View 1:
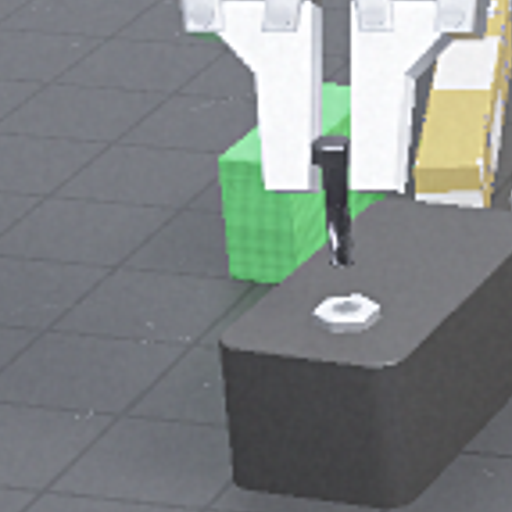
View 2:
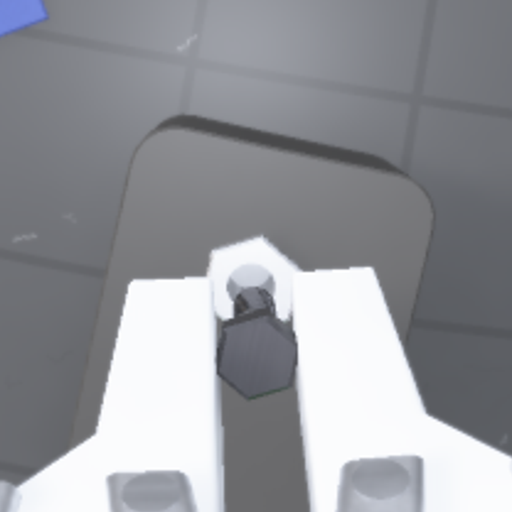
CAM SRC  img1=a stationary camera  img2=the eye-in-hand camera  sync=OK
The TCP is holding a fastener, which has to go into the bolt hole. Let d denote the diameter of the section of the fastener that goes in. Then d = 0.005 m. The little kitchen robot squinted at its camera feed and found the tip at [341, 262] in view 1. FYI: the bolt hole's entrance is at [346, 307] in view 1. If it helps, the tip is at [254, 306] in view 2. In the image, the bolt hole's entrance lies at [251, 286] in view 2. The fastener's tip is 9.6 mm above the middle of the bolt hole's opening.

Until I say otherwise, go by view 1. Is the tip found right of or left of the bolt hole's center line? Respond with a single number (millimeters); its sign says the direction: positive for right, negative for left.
0

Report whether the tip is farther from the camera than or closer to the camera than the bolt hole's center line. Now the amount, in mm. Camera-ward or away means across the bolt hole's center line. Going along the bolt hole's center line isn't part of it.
1 mm farther

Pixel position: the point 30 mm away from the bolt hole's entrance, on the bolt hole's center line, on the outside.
[333, 168]

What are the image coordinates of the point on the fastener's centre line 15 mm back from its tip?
[336, 192]

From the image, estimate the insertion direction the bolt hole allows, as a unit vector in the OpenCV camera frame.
[0.00, 0.91, 0.42]

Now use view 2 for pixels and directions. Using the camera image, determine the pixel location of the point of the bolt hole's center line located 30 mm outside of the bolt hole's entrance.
[255, 341]

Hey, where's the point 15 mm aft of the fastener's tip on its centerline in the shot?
[255, 334]

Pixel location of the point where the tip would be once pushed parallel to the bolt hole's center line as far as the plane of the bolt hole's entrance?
[252, 290]

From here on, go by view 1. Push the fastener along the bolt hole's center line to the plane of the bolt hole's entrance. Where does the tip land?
[345, 306]
